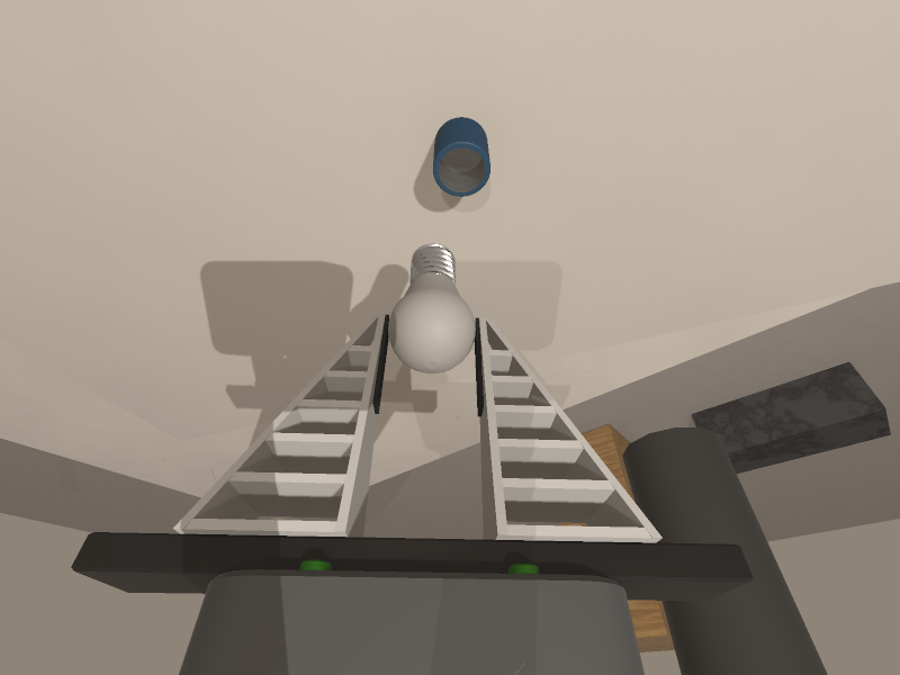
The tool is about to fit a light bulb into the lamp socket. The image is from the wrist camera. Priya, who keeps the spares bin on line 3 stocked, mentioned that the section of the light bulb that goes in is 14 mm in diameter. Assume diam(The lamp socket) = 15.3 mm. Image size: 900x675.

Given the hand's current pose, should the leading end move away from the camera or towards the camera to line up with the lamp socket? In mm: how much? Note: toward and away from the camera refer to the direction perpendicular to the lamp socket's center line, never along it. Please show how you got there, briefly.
Leading end at (433, 259), lamp socket at (461, 171)
Gap along the axis ≈ 24.6 mm
Pushed straight in, it lands at (435, 216)
Its miss has a component of 45.9 px away from the camera
Scale that way ≈ 2.67 px/mm
Offset = 45.9 / 2.67 = 17.2 mm
Final answer: Towards, 17.2 mm

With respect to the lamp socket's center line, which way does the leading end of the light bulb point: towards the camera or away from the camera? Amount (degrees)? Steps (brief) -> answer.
Leading end at (433, 259)
30 mm back along its center line: (432, 332)
If it were straight, that would be at (429, 329)
The difference has a component of 2.9 px away from the camera
At about 2.47 px/mm, that's 2.9 / 2.47 = 1.2 mm
Its back end leans asin(1.2 / 30) = 2° that way, so its leading end points towards the camera
Final answer: Towards, 2 degrees

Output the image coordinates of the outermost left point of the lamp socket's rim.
(438, 170)

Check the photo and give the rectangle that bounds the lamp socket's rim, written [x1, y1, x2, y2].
[438, 147, 485, 192]

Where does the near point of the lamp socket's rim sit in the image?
(462, 147)

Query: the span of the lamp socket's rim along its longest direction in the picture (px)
47 px

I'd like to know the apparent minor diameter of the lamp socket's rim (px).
44 px

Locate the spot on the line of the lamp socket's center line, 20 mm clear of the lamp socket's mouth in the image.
(462, 204)

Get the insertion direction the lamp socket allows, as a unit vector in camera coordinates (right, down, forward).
[0.00, -0.75, 0.66]

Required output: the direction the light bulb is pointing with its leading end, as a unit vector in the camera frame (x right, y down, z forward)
[-0.01, -0.77, 0.63]

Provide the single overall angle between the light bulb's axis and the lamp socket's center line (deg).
2 degrees
